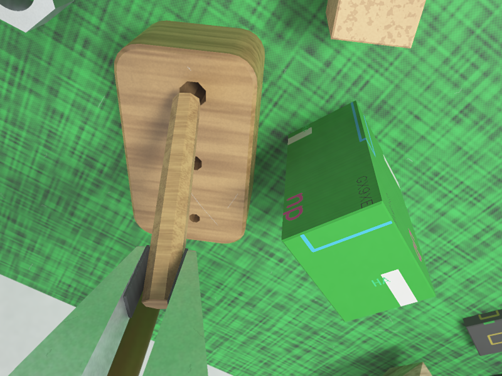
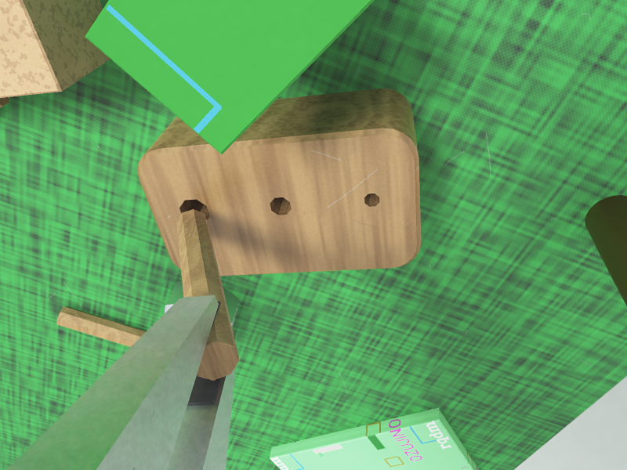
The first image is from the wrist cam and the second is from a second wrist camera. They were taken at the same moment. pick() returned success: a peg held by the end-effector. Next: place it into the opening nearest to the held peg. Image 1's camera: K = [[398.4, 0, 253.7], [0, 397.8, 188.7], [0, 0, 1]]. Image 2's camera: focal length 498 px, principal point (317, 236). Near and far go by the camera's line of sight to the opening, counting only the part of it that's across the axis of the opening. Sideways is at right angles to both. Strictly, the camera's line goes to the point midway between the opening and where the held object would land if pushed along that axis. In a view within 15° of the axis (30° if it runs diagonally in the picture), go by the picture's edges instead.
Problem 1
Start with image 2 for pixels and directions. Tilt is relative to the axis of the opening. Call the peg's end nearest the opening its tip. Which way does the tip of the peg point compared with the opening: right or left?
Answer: Left
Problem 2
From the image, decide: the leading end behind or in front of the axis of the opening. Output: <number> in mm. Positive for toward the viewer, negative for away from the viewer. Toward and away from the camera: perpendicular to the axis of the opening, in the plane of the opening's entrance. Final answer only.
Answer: -0.4
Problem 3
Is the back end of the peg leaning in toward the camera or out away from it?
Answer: toward
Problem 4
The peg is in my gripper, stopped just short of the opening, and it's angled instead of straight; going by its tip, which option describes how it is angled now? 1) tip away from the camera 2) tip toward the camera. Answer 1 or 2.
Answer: 1
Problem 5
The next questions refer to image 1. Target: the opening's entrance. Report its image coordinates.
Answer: (192, 94)
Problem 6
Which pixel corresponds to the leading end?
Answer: (186, 101)
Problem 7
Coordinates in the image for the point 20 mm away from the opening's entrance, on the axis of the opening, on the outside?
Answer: (179, 117)
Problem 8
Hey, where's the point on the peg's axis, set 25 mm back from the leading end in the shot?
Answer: (179, 156)
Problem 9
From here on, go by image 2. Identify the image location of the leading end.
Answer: (192, 223)
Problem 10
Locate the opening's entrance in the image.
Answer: (194, 212)
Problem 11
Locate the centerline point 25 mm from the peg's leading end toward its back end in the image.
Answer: (197, 255)
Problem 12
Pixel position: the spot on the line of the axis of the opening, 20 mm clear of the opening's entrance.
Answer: (175, 246)
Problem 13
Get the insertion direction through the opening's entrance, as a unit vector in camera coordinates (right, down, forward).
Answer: [0.10, -0.58, 0.81]
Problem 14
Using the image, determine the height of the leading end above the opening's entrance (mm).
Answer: 5.4
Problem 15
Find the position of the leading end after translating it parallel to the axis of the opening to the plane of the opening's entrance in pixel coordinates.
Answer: (197, 214)
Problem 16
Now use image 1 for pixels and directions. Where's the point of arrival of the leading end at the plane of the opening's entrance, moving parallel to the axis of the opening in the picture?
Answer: (190, 96)
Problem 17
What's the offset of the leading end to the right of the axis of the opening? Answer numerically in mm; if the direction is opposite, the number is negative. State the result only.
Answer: -0.6
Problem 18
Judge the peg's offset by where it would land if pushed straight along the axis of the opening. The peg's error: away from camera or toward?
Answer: Away from the camera.
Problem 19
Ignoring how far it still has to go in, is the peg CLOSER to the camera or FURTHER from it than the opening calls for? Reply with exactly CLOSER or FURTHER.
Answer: FURTHER
